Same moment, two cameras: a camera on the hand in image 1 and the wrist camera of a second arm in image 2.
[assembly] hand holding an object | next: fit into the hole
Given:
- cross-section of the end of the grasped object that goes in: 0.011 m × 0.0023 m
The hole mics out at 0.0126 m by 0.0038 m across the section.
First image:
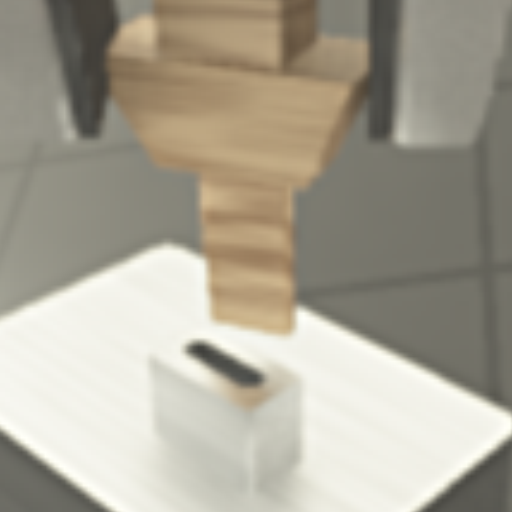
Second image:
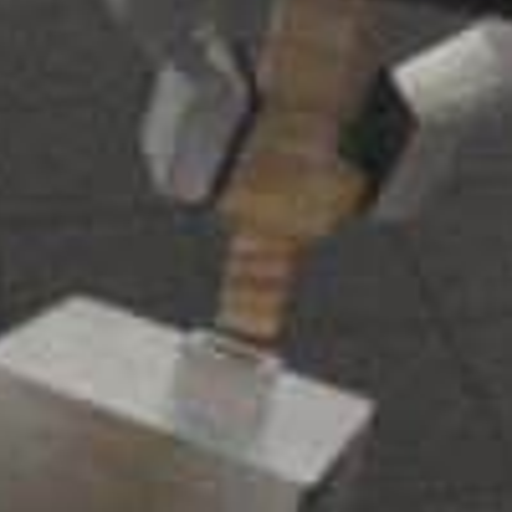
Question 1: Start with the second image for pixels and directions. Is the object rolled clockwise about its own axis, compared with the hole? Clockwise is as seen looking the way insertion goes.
No
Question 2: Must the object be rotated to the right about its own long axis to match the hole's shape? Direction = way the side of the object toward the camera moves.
No
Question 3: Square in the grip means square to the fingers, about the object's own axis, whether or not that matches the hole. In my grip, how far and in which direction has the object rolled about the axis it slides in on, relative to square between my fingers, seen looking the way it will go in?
21° clockwise
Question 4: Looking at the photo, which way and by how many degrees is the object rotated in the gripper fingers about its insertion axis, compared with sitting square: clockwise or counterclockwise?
clockwise, 21°
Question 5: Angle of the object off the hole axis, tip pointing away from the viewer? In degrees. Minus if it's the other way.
0
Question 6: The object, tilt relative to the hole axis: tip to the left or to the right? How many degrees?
Right, 1°
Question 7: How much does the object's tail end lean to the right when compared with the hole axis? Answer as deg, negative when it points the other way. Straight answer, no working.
-1
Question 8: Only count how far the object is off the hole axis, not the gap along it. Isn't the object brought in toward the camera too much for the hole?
No
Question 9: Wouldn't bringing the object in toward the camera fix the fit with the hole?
Yes
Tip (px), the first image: [252, 325]
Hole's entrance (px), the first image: [223, 363]
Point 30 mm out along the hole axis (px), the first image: [213, 123]
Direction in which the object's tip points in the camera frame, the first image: [0.01, 0.91, 0.41]
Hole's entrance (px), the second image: [232, 351]
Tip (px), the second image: [246, 329]
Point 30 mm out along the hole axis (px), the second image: [270, 198]
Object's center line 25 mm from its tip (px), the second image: [274, 202]
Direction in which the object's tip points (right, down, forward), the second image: [-0.21, 0.95, 0.24]
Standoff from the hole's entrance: 3.2 mm
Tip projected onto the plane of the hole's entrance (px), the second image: [242, 344]
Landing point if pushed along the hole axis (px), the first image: [252, 348]
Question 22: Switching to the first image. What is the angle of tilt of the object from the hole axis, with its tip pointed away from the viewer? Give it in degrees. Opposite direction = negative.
-1
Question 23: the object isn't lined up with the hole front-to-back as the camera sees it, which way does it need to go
forward, toward the camera
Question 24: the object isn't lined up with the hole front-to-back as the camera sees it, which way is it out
back, away from the camera
